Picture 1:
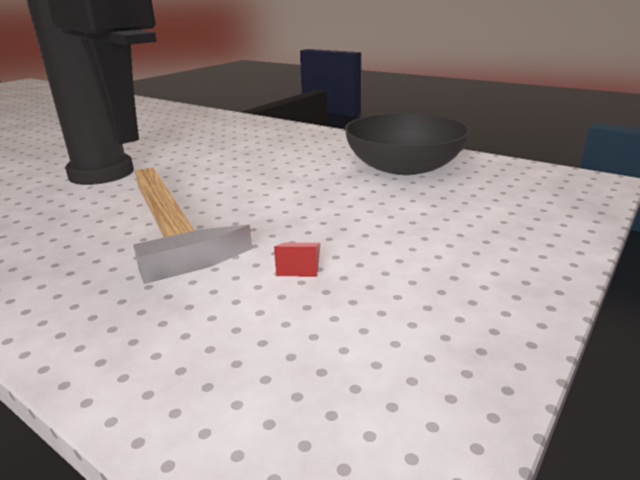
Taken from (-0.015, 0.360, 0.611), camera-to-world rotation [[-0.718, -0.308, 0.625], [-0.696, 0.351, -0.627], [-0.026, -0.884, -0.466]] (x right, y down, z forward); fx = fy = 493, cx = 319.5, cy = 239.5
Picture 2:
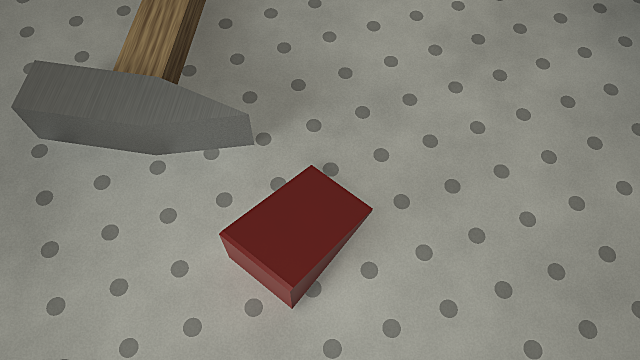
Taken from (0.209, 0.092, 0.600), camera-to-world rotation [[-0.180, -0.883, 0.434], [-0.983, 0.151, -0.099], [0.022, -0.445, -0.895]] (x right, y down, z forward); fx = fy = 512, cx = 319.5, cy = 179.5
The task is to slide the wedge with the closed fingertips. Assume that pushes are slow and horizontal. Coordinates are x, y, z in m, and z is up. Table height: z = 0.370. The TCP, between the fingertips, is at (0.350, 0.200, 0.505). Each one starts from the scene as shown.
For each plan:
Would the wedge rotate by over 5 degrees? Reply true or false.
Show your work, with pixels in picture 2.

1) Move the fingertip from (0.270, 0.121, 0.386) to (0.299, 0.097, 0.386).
Center of mass: (290, 238)
Path: (215, 289) to (262, 217)
Looking along the push, its line passes 0.015 m left of the center of mass.
Pushing on the left turns it clockwise.
Answer: true

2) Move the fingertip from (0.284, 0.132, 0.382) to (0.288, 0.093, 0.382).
Center of mass: (290, 238)
Path: (187, 263) to (275, 241)
The line of the push goes through the center of mass.
The fingertip meets that side 30° from head-on, so it slides along it, and the force ends up left of the center of mass.
That turns it clockwise.
Answer: true

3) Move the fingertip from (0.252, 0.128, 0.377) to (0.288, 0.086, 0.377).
Center of mass: (290, 238)
Path: (205, 339) to (290, 242)
The line of the push goes through the center of mass.
That leaves almost no lever to turn it.
Answer: false

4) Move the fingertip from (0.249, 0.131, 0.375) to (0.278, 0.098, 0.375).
Center of mass: (290, 238)
Path: (200, 348) to (269, 269)
The line of the push goes through the center of mass.
That leaves almost no lever to turn it.
Answer: false

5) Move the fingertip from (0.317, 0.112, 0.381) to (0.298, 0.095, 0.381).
Center of mass: (290, 238)
Path: (227, 191) to (267, 222)
The line of the push goes through the center of mass.
That leaves almost no lever to turn it.
Answer: false
